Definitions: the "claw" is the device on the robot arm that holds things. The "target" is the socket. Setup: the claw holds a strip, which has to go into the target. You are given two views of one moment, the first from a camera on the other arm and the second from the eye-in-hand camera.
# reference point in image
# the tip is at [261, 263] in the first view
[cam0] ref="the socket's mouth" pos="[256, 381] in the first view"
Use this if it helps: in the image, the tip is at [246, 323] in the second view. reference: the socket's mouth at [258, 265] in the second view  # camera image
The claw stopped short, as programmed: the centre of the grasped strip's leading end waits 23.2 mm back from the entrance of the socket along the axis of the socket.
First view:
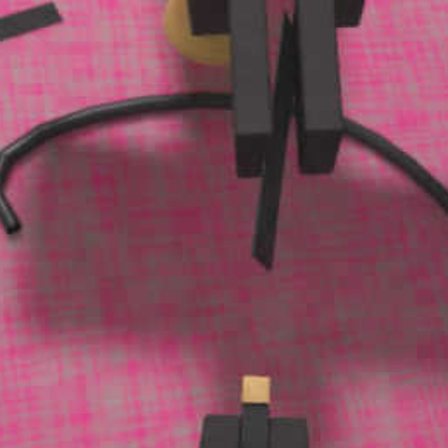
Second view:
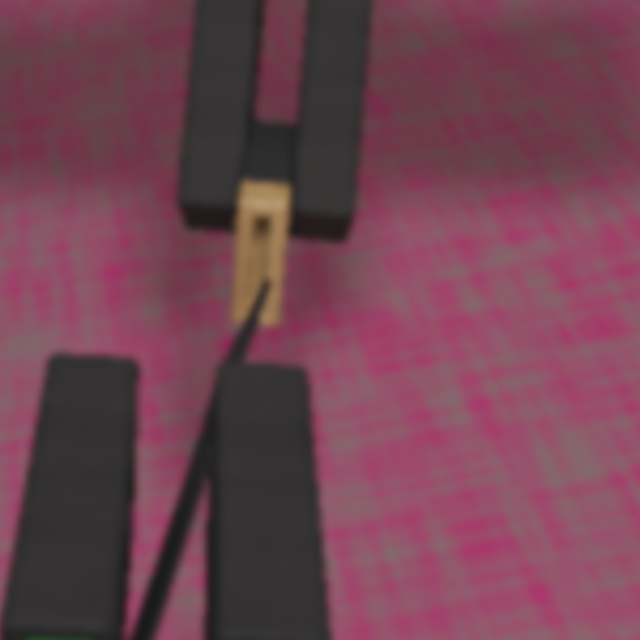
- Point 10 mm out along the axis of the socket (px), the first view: [258, 333]
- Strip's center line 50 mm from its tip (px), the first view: [290, 35]
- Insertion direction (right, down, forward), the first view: [-0.04, 0.99, -0.15]
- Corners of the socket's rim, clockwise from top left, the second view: [253, 216], [271, 218], [263, 313], [246, 311]
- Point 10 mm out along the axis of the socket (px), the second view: [252, 310]
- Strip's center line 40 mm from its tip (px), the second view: [159, 585]
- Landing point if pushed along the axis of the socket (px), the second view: [261, 215]
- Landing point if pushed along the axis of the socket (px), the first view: [257, 377]

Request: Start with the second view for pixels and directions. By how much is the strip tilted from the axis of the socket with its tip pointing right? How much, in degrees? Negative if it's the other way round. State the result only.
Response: 5

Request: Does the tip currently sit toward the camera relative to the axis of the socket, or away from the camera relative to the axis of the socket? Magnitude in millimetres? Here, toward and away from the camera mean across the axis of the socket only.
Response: Toward, 6 mm

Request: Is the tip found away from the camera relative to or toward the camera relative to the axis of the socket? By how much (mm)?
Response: Toward, 6 mm

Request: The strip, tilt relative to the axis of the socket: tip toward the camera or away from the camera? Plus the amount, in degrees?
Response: Away, 1°

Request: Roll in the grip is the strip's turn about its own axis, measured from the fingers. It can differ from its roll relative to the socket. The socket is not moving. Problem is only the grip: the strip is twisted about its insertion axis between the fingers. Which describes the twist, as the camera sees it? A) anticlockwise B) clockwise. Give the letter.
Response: B

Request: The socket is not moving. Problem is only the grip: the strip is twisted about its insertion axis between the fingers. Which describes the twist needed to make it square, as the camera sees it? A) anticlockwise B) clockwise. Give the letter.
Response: A

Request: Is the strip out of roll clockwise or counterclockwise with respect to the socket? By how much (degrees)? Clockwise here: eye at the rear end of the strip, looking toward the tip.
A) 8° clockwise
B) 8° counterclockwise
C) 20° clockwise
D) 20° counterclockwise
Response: C

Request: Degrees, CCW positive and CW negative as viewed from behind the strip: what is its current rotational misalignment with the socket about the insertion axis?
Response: -20°
